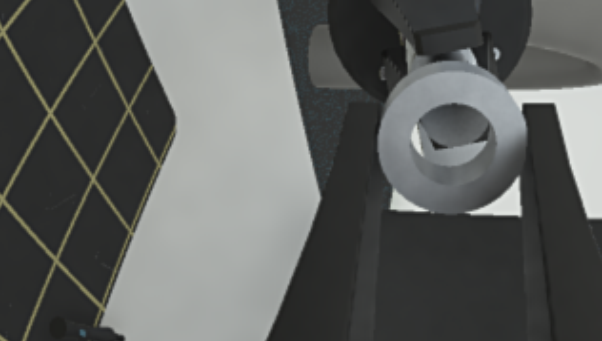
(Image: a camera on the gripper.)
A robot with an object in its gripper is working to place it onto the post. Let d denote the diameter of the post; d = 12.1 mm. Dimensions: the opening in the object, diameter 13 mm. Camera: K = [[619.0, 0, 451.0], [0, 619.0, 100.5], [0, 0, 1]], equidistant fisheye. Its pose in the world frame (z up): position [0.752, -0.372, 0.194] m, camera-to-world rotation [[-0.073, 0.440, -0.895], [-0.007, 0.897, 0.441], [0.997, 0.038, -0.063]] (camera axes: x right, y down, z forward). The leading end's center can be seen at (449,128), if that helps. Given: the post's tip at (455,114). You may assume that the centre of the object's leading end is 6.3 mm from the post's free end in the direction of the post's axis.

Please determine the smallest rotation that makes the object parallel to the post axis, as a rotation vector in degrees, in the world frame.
[-1, -1, 2]
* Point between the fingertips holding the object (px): (451,124)
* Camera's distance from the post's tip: 10.7 cm

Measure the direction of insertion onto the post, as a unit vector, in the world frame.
[-0.97, 0.17, -0.15]
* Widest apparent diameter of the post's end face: 70 px
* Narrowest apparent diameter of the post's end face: 66 px

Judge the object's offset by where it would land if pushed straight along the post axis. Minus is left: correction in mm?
1.6 mm

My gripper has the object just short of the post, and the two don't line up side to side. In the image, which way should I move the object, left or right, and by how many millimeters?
Right, 1.6 mm
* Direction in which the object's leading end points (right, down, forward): [-0.07, -0.24, 0.97]

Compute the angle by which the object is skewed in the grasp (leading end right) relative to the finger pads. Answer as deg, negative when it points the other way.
-4.0
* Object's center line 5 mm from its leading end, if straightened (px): (452,139)

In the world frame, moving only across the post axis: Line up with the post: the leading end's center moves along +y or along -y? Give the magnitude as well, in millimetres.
-y, 0.4 mm
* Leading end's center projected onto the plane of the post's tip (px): (446,117)
